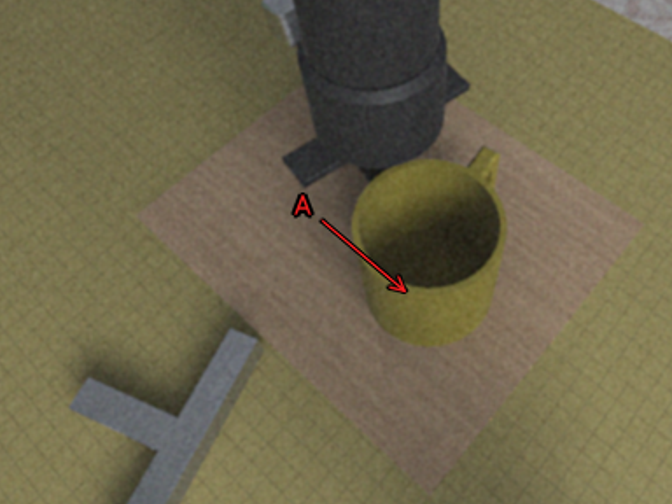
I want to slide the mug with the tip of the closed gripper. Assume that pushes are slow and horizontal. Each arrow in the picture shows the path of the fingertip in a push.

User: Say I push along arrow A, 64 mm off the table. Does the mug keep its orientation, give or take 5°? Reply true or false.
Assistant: false
